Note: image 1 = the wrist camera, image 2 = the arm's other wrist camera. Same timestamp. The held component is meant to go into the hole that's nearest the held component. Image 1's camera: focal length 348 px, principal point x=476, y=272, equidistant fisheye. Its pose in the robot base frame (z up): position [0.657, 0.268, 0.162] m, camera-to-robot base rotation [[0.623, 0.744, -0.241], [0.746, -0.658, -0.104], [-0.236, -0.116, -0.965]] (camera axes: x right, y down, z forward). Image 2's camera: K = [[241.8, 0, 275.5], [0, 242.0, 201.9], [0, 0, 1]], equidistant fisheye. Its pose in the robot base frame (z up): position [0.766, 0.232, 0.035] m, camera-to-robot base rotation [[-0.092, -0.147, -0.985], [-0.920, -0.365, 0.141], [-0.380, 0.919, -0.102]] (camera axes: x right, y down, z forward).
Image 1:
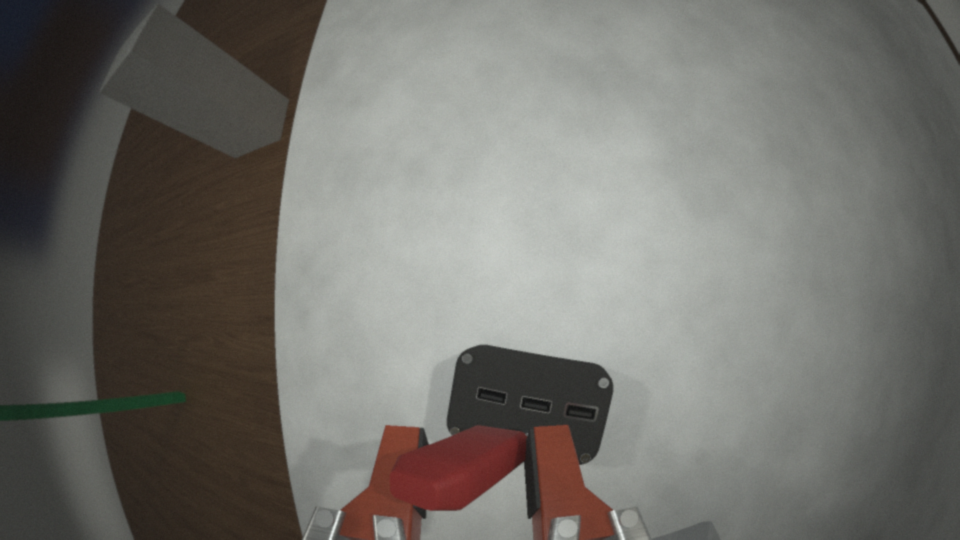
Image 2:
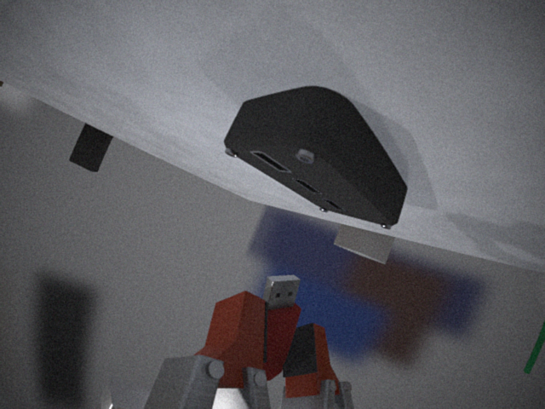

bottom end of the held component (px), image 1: x=514, y=434
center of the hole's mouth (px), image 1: x=536, y=404
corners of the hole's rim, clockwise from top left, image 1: x=522, y=396, x=551, y=401, x=549, y=412, x=520, y=407
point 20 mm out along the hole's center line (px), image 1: x=532, y=418
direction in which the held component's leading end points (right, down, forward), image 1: [0.48, 0.17, 0.86]
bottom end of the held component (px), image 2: x=284, y=278
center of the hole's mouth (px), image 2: x=307, y=186
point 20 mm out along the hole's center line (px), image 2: x=286, y=238
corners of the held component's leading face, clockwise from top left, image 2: x=267, y=276, x=294, y=274, x=300, y=279, x=273, y=281
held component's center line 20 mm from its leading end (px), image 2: x=273, y=322
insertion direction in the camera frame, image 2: [0.38, -0.92, 0.10]
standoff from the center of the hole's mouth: 0.034 m
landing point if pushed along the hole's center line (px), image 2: x=319, y=192
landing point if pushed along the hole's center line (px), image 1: x=525, y=408

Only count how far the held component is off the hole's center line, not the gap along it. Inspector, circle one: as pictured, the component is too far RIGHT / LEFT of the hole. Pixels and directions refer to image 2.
Right

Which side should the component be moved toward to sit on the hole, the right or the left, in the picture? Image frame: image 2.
left

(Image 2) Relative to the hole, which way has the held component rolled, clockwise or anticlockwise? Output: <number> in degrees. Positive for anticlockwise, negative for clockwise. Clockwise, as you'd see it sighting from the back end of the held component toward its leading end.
9.4

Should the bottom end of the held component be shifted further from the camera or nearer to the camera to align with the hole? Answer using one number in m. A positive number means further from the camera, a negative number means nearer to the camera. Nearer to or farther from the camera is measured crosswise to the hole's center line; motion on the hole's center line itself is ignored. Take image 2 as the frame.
-0.001

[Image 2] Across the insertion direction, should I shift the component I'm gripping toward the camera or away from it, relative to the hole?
I should shift it toward the camera.

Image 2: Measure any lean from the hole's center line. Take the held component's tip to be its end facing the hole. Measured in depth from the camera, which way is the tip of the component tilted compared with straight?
Toward the camera

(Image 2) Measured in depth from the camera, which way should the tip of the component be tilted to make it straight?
Away from the camera

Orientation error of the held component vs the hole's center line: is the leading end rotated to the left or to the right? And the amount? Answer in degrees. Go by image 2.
9.2° left

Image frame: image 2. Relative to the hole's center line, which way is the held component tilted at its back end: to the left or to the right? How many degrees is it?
9.2° right
